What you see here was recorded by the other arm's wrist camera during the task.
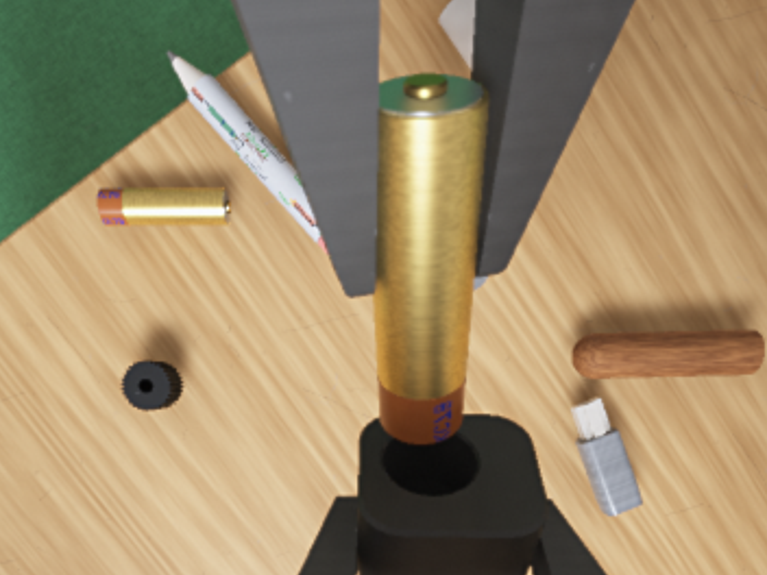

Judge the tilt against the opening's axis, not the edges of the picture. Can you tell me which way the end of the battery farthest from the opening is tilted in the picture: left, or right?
Left

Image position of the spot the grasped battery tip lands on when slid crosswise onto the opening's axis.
(432, 437)

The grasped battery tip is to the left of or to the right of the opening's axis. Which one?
left

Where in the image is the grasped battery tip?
(421, 415)

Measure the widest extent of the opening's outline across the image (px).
95 px

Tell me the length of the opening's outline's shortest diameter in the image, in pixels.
67 px

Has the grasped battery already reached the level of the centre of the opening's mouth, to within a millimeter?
no

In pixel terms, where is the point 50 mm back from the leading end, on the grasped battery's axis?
(425, 92)

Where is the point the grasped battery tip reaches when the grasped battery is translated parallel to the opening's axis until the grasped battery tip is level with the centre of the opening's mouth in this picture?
(418, 436)

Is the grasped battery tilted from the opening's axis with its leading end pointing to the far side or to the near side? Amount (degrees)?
far side, 2 deg

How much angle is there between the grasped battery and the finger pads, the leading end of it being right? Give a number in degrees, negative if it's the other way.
2

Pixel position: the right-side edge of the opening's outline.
(477, 463)

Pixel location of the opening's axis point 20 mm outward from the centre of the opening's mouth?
(441, 364)

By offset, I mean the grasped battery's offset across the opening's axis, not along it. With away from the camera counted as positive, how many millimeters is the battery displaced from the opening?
5.1 mm

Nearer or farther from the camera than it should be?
farther

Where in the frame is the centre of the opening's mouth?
(430, 458)
